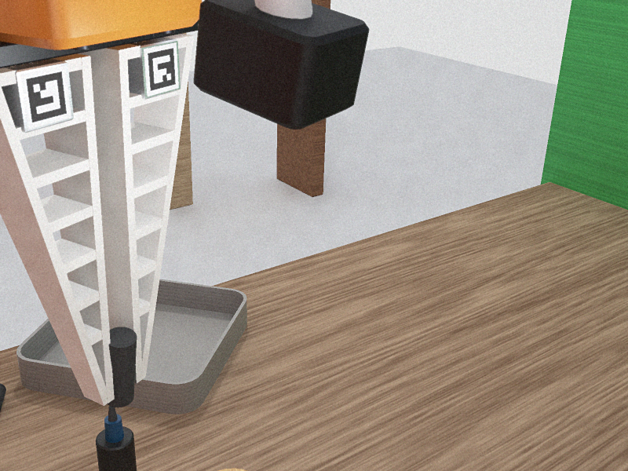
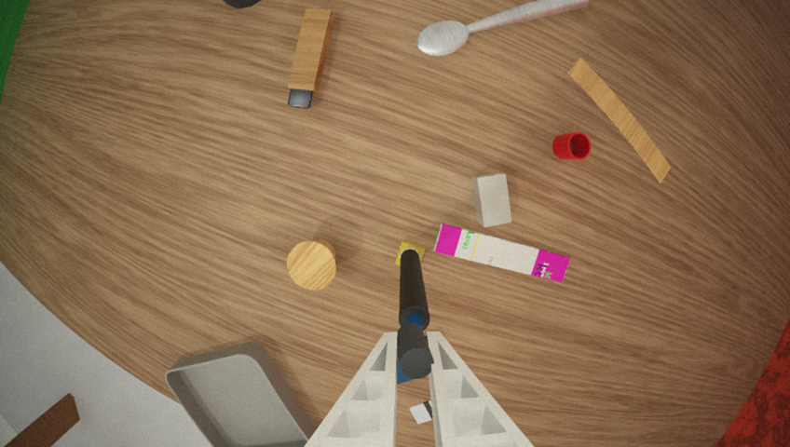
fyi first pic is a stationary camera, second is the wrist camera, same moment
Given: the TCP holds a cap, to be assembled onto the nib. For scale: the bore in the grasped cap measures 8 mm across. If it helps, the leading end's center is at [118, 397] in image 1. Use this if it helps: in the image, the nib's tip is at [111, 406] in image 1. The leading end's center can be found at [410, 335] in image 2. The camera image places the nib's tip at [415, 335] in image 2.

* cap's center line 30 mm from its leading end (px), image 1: [120, 337]
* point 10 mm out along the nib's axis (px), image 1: [109, 384]
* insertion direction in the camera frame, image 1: [-0.03, 0.91, 0.42]
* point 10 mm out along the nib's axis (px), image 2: [416, 347]
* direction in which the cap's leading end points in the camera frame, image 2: [-0.03, 0.02, 1.00]
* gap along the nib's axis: 3.8 mm
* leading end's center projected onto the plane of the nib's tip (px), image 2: [409, 331]
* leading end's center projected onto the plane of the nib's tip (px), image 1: [119, 405]
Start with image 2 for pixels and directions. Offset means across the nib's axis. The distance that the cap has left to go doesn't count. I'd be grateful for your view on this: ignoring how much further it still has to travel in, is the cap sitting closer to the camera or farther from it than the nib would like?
closer
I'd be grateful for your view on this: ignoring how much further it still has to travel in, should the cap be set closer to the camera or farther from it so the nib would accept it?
farther
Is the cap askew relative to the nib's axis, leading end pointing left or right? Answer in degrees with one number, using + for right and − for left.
-4
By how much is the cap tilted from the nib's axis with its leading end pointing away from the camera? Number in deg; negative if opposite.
11
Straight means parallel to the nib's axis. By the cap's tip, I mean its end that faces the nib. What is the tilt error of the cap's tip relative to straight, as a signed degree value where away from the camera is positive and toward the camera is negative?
+11°
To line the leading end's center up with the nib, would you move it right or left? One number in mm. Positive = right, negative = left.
2.2
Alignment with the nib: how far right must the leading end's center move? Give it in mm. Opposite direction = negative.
2.2
